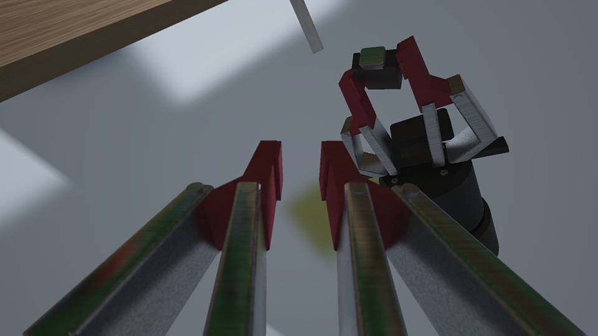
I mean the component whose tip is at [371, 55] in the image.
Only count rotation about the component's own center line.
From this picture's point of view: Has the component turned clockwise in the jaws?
yes
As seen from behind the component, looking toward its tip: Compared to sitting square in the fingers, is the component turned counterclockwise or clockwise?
counterclockwise
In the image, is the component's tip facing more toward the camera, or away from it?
toward
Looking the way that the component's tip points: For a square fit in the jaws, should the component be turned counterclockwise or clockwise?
clockwise
